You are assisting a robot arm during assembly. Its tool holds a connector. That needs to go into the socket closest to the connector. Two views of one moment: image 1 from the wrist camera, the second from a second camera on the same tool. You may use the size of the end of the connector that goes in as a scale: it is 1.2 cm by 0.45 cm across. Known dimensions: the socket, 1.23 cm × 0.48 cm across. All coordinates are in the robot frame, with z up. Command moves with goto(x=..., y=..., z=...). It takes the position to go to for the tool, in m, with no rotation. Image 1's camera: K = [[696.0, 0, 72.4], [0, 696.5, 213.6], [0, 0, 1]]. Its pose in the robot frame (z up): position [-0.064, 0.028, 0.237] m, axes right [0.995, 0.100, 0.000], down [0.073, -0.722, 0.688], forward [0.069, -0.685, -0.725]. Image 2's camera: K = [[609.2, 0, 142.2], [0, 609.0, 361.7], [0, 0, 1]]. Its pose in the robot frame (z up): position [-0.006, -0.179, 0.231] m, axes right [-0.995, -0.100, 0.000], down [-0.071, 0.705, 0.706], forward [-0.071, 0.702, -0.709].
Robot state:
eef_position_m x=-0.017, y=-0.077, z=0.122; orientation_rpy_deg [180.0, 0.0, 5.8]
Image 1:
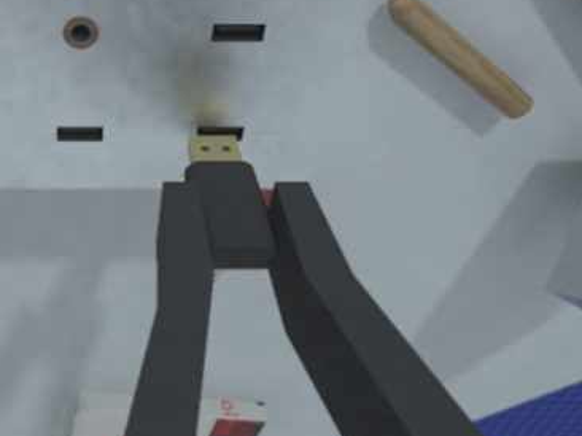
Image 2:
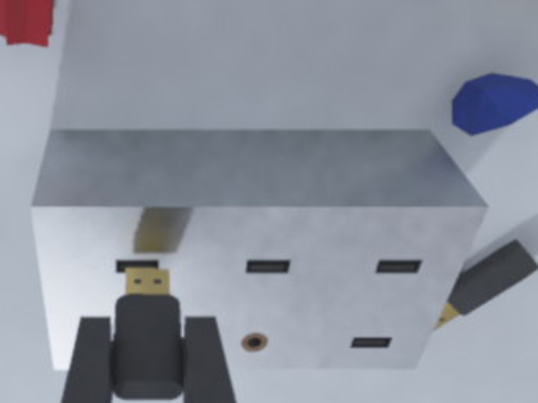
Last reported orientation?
[180.0, 0.0, 5.8]

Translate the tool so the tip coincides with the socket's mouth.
goto(x=-0.014, y=-0.077, z=0.118)
